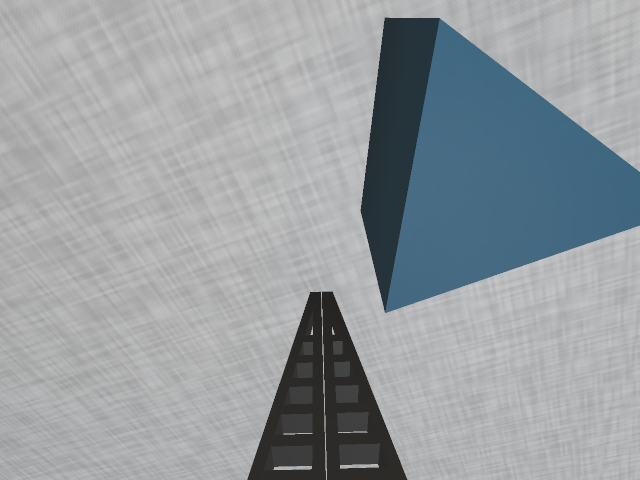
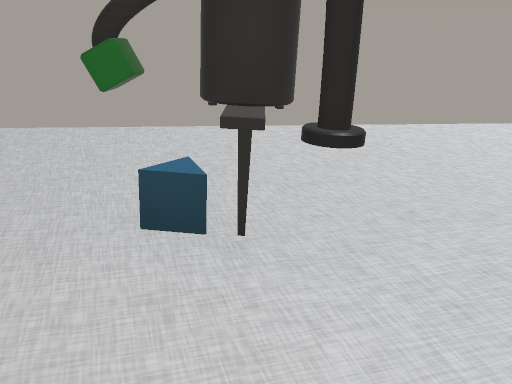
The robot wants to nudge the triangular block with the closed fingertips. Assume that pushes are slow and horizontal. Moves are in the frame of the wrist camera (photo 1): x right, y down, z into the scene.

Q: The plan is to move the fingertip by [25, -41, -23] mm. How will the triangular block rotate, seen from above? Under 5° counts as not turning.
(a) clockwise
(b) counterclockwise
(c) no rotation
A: a
